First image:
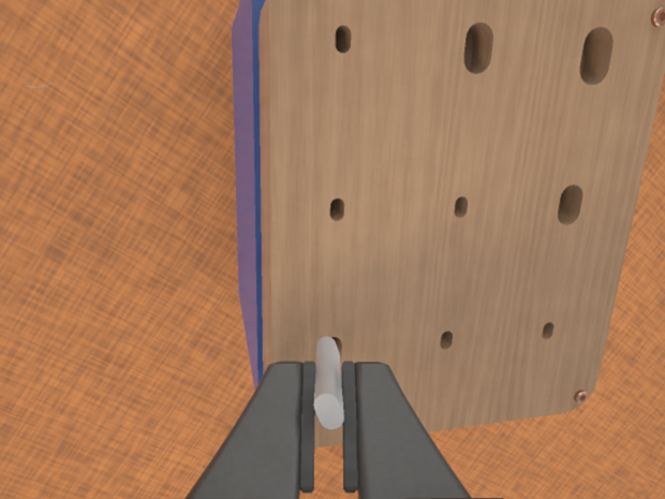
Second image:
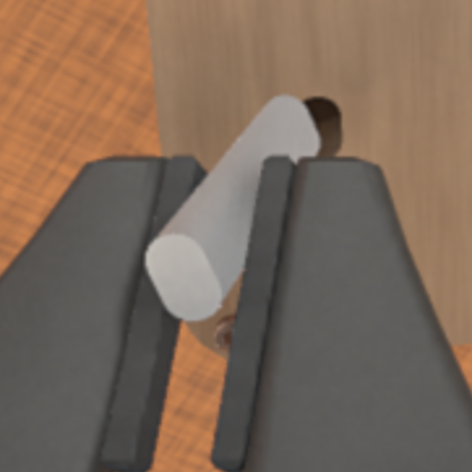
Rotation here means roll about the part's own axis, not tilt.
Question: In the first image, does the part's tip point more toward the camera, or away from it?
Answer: away
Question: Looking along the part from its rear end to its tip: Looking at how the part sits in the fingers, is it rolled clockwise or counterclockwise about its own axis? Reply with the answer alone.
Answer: counterclockwise
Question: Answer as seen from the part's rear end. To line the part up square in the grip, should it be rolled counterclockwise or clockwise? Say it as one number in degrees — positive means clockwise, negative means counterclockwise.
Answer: 21
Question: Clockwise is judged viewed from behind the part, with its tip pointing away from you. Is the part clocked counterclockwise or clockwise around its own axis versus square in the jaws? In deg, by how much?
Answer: counterclockwise, 21°
